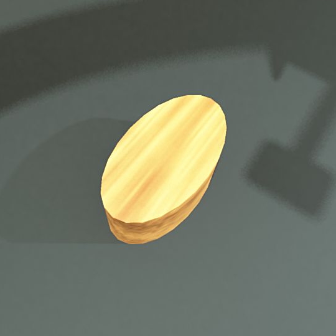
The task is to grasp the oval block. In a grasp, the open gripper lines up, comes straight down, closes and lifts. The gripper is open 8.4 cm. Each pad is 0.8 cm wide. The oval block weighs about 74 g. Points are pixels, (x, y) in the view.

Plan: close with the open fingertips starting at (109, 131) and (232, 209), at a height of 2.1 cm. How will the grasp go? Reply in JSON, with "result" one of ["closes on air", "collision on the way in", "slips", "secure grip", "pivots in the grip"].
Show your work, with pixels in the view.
Way in: clear.
The fingers overlap it by 1.4 cm from their tips.
Width at the pads: 5.0 cm
Once gripped, the pads press on it head-on.
Weight: about 74 g
Center of mass: (165, 166), 0.2 cm horizontally from the middle of where it's gripped
The pads can hold that.
Answer: {"result": "secure grip"}
